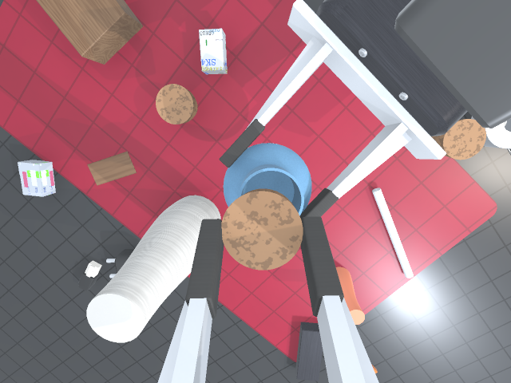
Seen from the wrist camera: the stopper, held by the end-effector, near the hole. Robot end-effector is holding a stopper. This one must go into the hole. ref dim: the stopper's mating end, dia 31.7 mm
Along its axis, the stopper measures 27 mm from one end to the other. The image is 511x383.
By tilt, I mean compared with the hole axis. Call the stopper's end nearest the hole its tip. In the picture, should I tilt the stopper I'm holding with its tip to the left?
Yes
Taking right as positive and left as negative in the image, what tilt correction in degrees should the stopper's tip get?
-5°
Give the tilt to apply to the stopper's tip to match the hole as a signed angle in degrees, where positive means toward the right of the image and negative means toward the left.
-5°
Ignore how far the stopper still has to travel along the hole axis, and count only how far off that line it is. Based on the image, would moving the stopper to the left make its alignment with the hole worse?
Yes
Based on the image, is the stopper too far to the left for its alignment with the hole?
Yes
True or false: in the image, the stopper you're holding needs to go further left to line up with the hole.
False
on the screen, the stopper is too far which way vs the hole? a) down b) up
a
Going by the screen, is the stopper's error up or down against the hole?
The error is down on the screen.
